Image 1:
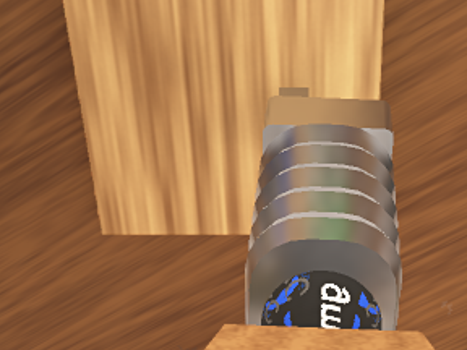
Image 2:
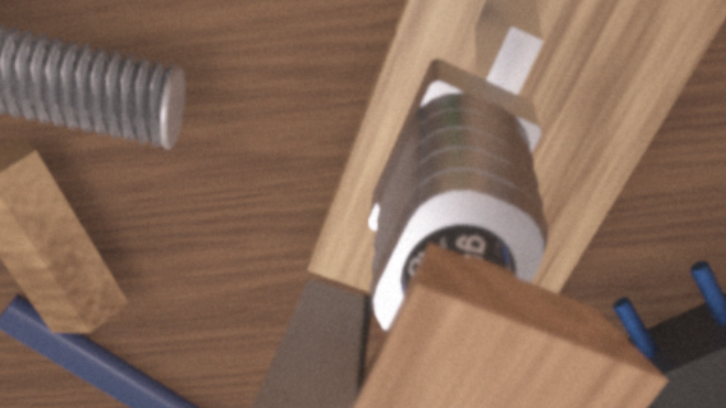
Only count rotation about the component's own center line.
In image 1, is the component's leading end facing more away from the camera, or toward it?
away

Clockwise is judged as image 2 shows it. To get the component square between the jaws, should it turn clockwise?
no

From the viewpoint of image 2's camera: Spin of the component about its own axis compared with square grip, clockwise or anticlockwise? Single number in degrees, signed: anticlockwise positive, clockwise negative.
-2
